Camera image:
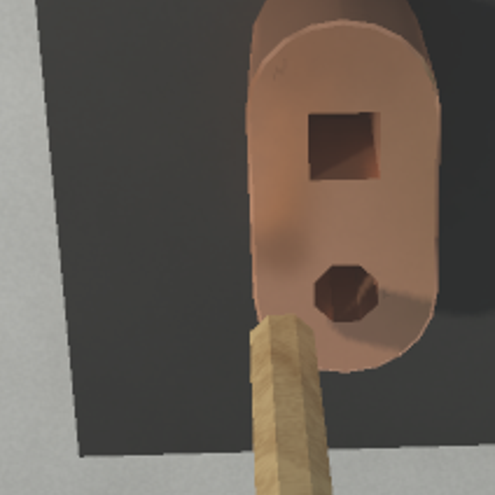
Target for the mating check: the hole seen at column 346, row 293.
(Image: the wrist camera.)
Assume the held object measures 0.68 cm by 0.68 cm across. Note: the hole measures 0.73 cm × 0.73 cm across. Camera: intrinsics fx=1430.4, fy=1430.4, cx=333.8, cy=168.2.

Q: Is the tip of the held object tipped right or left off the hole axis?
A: Left
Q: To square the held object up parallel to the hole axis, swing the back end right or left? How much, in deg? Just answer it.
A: 2° left
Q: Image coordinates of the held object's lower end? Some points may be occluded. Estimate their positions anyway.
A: [282, 342]
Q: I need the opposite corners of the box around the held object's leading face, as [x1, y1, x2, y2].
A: [250, 314, 313, 370]
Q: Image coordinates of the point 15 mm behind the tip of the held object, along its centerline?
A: [287, 418]
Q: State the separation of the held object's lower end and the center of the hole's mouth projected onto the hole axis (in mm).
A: 11
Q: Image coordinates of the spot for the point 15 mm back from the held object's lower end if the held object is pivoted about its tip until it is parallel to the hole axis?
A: [281, 418]
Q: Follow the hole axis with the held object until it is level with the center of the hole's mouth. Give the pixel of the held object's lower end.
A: [282, 294]
